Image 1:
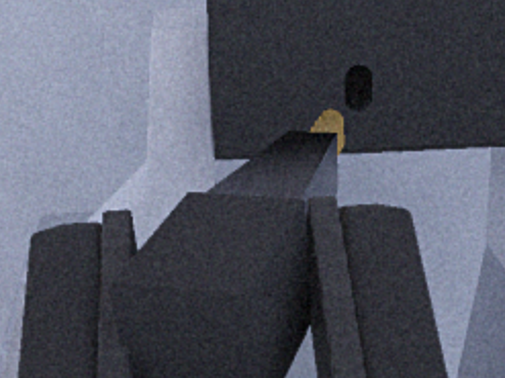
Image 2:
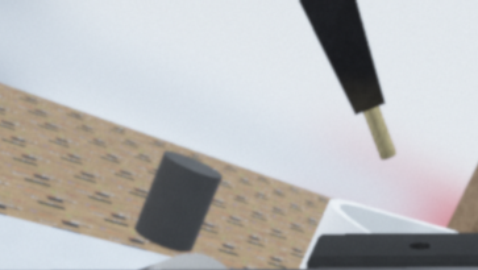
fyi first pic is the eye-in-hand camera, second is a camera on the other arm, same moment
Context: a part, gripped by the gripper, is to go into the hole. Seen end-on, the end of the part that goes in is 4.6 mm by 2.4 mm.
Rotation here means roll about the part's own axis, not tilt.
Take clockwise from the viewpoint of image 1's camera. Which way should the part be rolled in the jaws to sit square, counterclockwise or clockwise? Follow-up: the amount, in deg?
1 degree clockwise

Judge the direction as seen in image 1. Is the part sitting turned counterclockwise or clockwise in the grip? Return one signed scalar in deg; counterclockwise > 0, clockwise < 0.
+1
